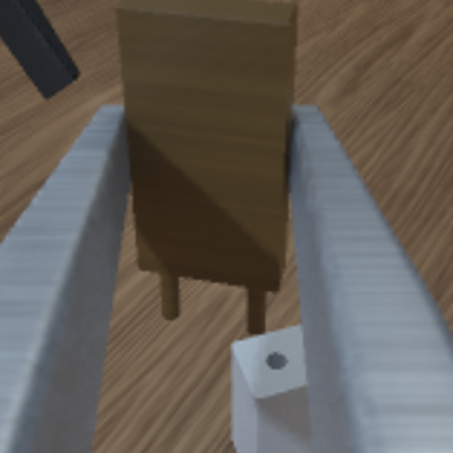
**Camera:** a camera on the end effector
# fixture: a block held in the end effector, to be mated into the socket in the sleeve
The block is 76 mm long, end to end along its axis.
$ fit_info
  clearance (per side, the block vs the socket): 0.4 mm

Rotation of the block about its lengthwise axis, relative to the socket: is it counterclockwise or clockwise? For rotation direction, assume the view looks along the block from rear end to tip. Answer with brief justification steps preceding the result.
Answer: Across its tip, its midline runs from (162, 313) to (265, 331)
Matched to the socket, that would run from (162, 336) to (262, 309)
So it's rolled about 32° clockwise
So: clockwise
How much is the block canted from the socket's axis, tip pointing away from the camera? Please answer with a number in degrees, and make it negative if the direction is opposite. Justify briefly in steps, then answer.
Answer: If it were straight, the block would be seen about 43° from end-on
It's seen about 43° from end-on
Its rear end leans 43 - 43 = 0°
So: 0
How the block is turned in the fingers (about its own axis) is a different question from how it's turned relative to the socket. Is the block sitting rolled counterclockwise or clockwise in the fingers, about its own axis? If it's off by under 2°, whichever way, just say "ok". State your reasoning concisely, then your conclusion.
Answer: Across its tip, its midline runs from (162, 313) to (265, 331)
Square in the fingers, that would run from (160, 322) to (266, 322)
So it's rolled about 13° clockwise
So: clockwise
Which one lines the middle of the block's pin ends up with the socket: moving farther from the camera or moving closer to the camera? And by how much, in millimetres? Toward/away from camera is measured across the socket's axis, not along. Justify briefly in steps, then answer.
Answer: Tip at (213, 322), socket at (313, 350)
Gap along the axis ≈ 15.5 mm
Pushed straight in, it lands at (214, 370)
Its miss has a component of 25.3 px closer to the camera
Scale that way ≈ 3.46 px/mm
Offset = 25.3 / 3.46 = 7.3 mm
So: farther, 7.3 mm
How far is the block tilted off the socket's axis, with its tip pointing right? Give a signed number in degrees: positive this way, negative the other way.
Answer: 0
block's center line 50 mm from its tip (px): (209, 131)
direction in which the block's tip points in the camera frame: [0.00, 0.85, 0.52]
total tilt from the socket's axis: 0°
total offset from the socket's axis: 24.1 mm
